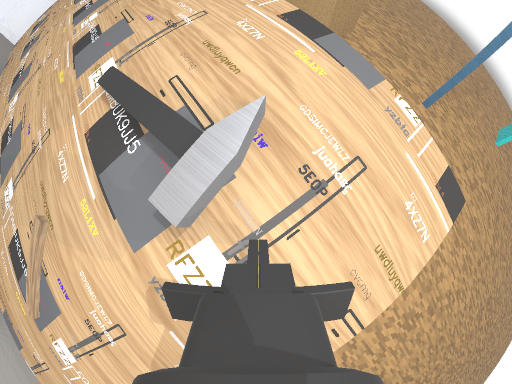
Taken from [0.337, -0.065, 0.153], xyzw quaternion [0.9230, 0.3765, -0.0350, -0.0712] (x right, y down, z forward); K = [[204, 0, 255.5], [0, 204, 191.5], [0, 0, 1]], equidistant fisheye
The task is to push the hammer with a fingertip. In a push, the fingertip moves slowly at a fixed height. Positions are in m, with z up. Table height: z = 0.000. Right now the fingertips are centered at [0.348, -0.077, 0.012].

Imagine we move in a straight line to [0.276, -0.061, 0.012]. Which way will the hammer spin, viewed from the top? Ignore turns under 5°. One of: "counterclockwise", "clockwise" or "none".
none
